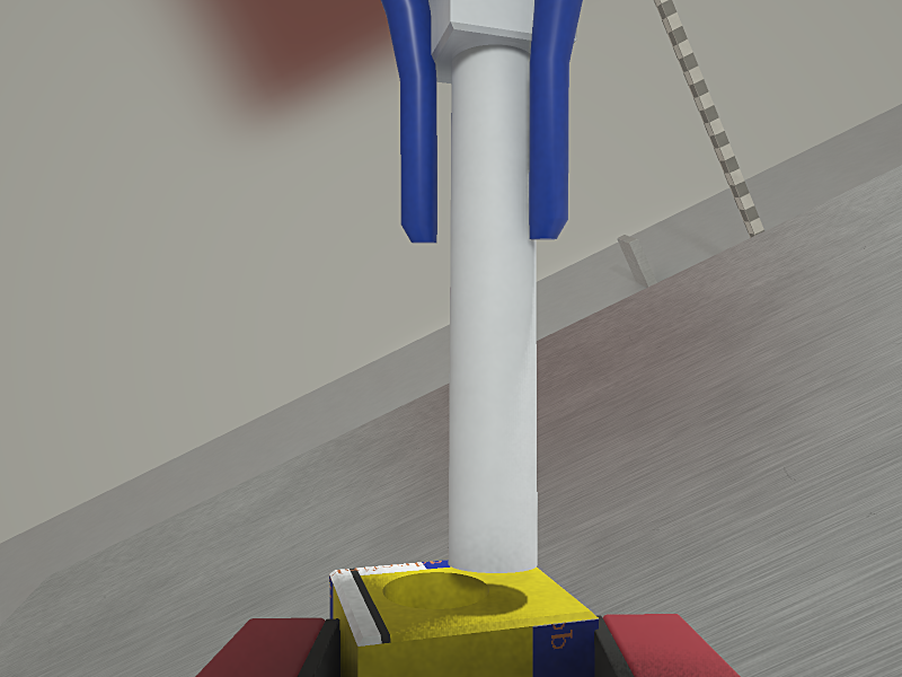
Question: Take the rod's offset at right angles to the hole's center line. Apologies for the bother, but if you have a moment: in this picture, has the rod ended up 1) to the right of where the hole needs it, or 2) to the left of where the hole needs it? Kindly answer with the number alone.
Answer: 1
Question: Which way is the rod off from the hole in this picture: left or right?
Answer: right
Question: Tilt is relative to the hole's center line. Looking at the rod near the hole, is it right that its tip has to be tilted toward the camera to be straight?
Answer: No
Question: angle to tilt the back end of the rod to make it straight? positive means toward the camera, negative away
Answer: +7°
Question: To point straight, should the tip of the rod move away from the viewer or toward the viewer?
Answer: away
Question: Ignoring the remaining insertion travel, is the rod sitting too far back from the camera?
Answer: No.
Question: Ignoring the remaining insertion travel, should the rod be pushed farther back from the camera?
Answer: Yes.
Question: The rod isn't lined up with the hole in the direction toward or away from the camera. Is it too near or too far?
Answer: Too near
